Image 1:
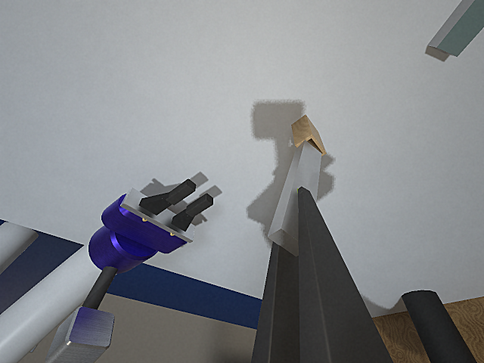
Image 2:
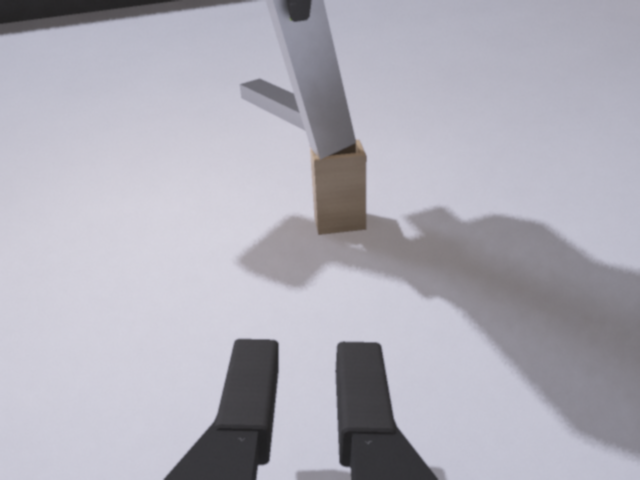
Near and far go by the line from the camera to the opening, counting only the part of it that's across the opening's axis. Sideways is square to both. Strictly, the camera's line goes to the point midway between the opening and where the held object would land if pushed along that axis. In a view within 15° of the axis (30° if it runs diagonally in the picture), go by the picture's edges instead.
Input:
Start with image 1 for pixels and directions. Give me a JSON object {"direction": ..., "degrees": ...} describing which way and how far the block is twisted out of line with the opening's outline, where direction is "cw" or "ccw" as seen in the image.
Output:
{"direction": "ccw", "degrees": 15}

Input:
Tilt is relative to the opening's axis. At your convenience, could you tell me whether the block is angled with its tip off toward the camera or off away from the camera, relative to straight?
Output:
Away

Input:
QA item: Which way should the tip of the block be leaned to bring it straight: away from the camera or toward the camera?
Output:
The tip should be leaned 9° toward the camera.

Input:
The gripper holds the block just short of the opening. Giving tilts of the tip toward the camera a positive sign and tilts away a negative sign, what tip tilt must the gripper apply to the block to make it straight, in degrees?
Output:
+9°

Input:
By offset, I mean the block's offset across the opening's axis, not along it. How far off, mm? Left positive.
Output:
1.9 mm

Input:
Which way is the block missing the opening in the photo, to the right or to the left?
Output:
It's missing it to the left.

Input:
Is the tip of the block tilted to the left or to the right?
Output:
The tip is tilted to the right.

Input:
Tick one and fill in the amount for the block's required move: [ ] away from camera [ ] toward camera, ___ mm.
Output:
Away from camera, 1.3 mm

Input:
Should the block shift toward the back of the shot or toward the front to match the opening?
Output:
Toward the back

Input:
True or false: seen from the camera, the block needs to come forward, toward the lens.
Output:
False
